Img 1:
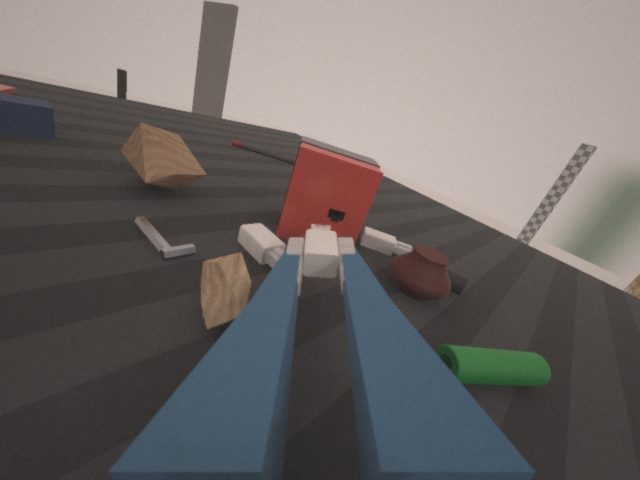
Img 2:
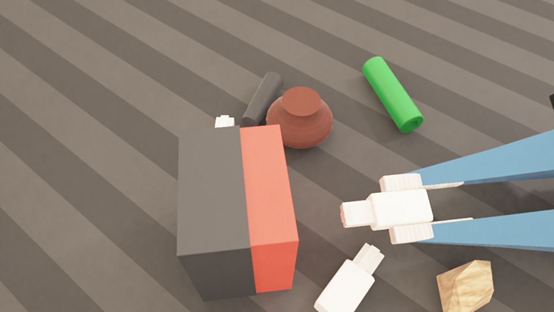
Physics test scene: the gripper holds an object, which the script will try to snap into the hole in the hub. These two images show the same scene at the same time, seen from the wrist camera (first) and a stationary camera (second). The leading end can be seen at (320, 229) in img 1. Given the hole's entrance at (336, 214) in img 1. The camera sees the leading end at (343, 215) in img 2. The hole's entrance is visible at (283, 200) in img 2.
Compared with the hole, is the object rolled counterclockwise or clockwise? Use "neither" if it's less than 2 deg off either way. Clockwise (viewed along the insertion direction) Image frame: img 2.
counterclockwise
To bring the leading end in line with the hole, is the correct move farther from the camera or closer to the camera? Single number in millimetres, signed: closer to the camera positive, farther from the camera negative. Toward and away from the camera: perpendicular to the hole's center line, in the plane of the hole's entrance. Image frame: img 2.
-3
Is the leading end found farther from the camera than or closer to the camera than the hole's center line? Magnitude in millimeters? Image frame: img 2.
3 mm closer
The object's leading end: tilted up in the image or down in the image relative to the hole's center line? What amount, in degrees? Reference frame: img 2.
0 deg
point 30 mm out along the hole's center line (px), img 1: (338, 232)
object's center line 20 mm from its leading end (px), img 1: (320, 244)
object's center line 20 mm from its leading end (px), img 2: (380, 211)
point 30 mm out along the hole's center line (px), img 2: (339, 194)
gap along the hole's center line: 30 mm
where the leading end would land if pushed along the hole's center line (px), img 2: (286, 221)
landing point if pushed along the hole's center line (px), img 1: (320, 212)
